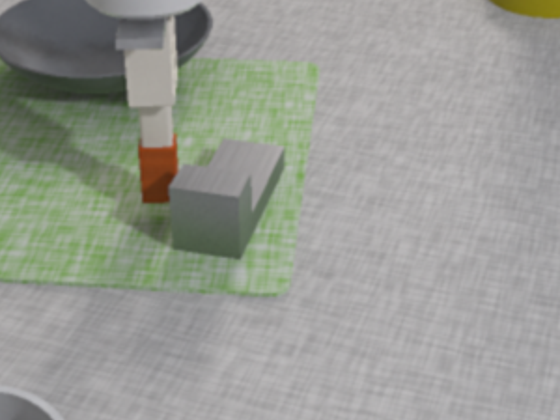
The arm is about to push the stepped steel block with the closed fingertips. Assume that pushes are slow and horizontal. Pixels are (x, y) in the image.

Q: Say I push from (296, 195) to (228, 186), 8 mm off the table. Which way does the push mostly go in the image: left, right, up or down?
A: left

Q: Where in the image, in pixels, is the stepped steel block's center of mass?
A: (225, 196)

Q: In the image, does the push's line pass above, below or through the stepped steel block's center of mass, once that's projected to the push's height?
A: Above it

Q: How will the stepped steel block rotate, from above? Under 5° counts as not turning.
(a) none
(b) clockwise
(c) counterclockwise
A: c
